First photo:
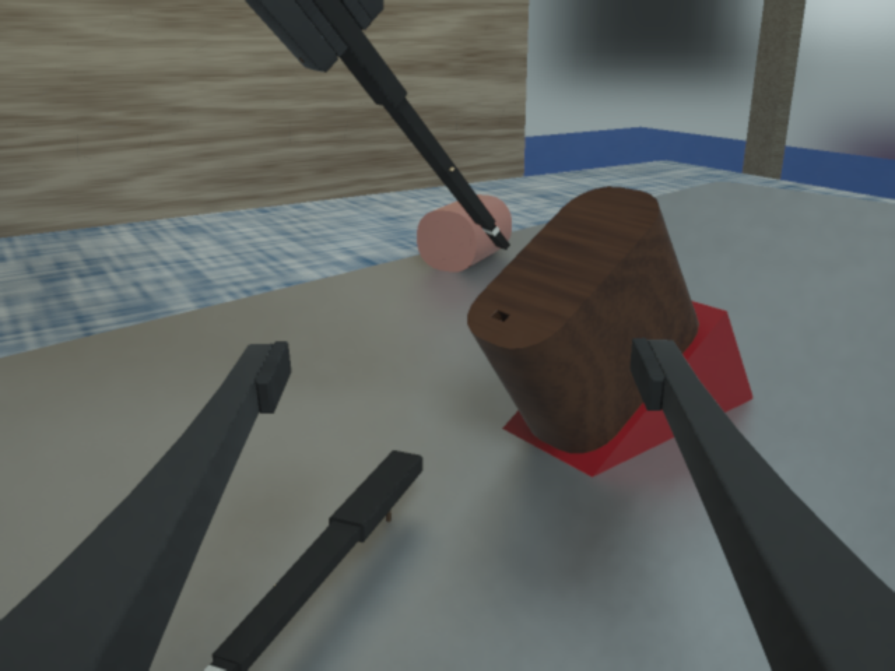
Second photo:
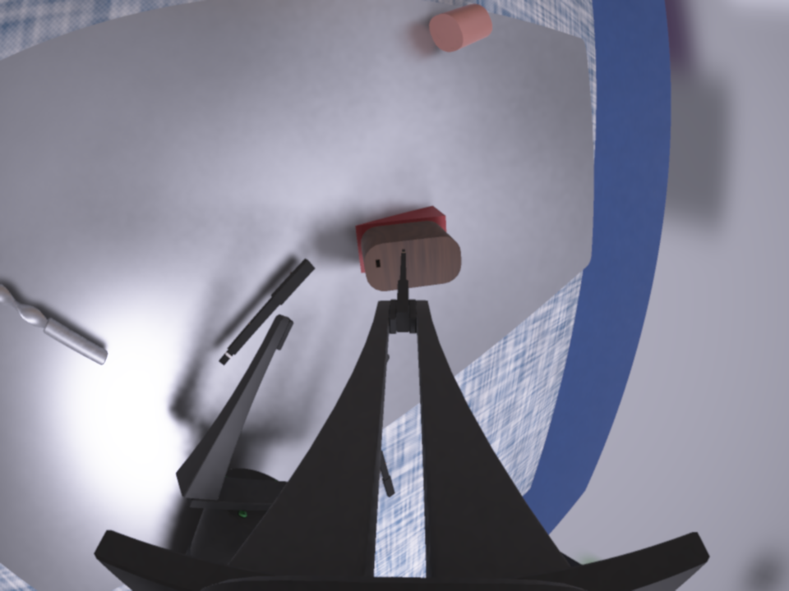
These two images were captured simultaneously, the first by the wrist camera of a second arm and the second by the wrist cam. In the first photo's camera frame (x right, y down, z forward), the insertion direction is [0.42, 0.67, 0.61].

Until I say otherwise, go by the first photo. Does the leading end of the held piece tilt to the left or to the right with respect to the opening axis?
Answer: right

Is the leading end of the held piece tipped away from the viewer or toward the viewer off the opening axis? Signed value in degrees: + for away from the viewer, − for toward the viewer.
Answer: +4

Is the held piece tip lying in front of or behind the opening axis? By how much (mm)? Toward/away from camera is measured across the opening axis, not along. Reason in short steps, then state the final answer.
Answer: The first photo: leading end at (503, 245), opening at (500, 315)
The second photo: leading end at (403, 252), opening at (378, 263)
Let g be the gap along the axis, d the offset away from the first photo's camera, and s the offset to the right in the first photo
s ≈ 7.8 mm
In the first photo it looks 13.2 mm out along the axis: 0.78 g + 0.62 d - 0.02 s = 13.2
In the second photo it looks -1.8 mm out along the axis: 0.33 g - 0.75 d + 0.57 s = -1.8
Solving: g = 7.8 mm, d = 11.8 mm
=> behind, 11.8 mm
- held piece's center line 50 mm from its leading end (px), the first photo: (372, 73)
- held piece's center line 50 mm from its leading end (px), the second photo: (403, 295)
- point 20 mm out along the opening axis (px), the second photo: (381, 277)
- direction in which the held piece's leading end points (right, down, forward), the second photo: [0.02, -0.42, 0.91]
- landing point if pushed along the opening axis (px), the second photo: (401, 248)
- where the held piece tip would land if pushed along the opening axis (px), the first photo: (516, 270)
